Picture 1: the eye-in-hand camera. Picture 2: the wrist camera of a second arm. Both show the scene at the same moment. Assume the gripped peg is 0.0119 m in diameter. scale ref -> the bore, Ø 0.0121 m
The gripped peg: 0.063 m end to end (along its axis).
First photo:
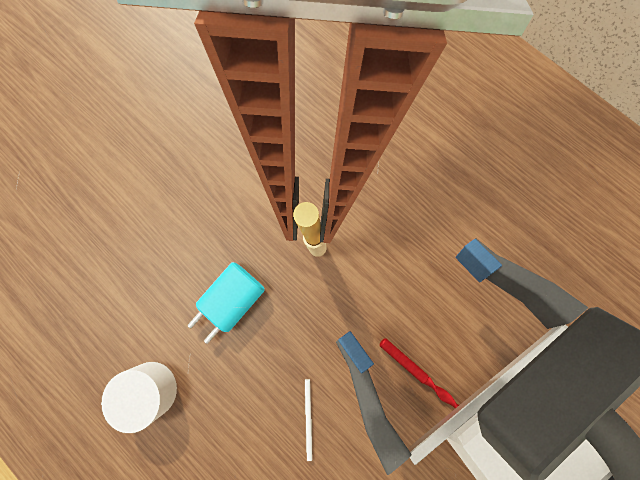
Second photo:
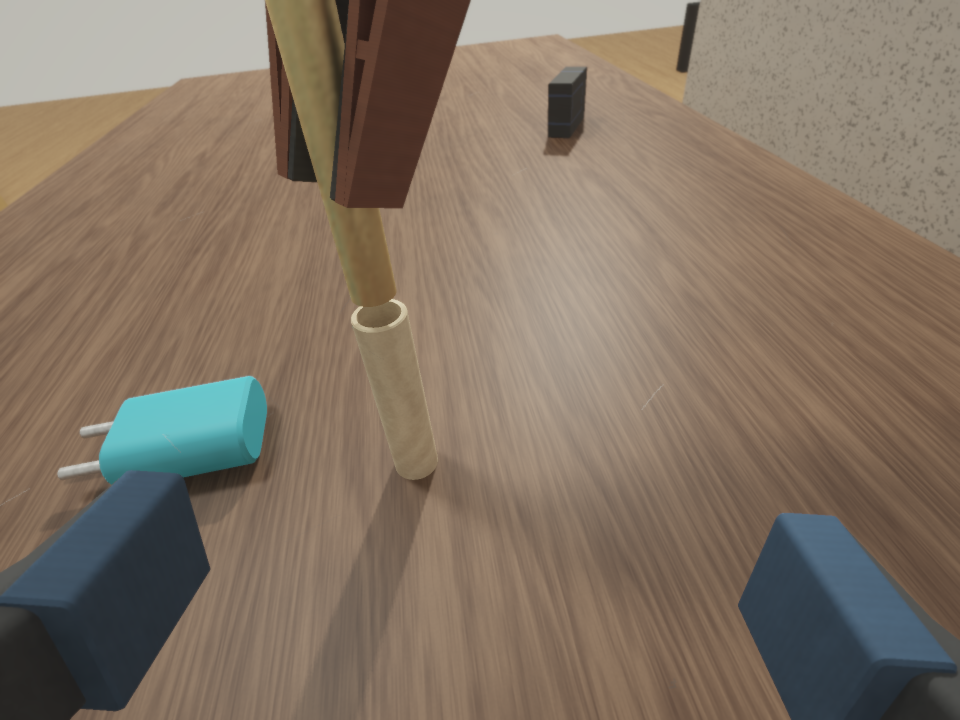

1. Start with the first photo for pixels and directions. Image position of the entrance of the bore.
(313, 237)
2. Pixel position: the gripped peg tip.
(313, 235)
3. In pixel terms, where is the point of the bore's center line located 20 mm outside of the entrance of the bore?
(312, 232)
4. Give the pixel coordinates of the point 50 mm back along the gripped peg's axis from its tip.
(308, 220)
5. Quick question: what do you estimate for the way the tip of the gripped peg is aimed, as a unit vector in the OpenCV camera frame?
[0.05, 0.14, 0.99]
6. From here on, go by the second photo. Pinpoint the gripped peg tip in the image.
(373, 293)
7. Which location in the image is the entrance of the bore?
(378, 313)
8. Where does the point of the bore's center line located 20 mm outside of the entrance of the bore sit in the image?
(361, 246)
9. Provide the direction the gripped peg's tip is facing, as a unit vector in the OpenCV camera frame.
[0.07, 0.75, 0.65]
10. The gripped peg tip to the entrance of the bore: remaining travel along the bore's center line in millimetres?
6 mm
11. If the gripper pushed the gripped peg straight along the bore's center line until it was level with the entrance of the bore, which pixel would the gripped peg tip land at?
(378, 313)
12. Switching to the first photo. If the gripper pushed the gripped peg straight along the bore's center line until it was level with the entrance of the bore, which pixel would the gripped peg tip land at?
(313, 237)
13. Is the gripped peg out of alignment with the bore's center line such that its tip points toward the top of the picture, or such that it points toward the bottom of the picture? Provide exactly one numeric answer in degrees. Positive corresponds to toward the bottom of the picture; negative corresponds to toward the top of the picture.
0
